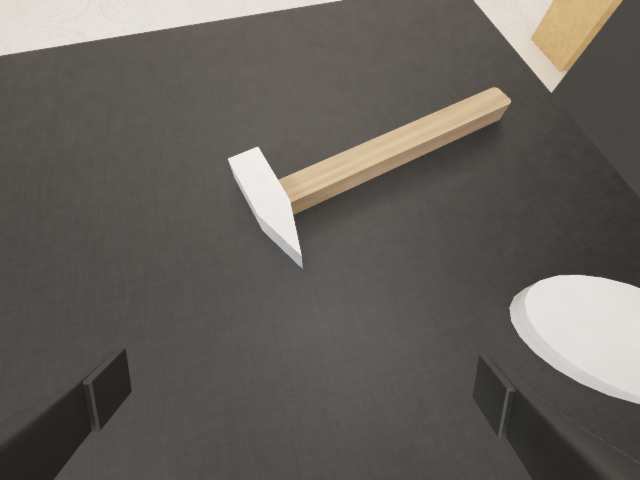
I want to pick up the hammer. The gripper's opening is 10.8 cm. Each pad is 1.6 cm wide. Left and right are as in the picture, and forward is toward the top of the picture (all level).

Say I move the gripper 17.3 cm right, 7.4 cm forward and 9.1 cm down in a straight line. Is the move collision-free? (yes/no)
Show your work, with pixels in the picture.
Path of the gripper's tip: [302, 372] to [570, 262]
Height above the table: 11.6 cm to 2.4 cm
Nothing is in the way.
Answer: yes
